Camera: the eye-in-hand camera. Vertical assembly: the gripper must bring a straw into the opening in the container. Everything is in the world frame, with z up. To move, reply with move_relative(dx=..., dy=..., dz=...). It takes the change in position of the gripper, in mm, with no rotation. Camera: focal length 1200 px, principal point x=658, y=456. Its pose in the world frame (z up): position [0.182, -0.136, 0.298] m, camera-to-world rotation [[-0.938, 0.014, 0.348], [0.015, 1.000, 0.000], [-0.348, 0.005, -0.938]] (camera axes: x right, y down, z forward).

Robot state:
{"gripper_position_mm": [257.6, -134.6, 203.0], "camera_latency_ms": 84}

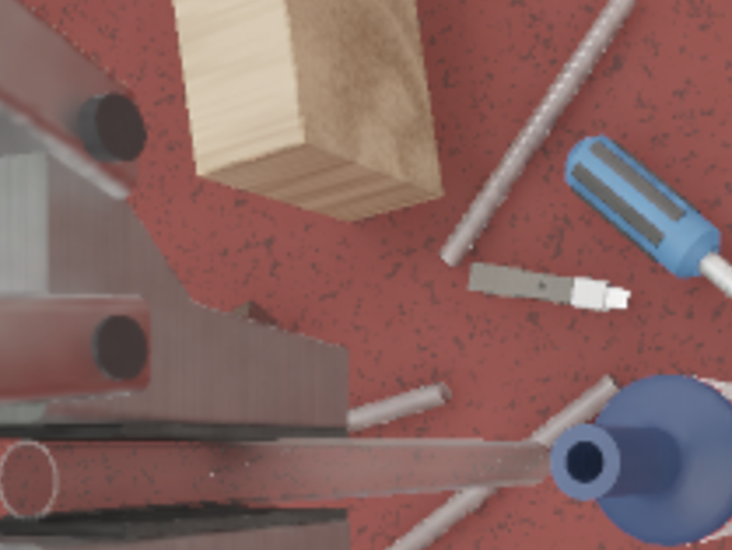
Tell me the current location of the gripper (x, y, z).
[257.6, -134.6, 203.0]
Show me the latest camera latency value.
84 ms
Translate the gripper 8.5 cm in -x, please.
move_relative(dx=-85.0, dy=0.0, dz=0.0)
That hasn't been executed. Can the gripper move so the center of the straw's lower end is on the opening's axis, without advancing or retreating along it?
move_relative(dx=3.5, dy=0.1, dz=0.0)
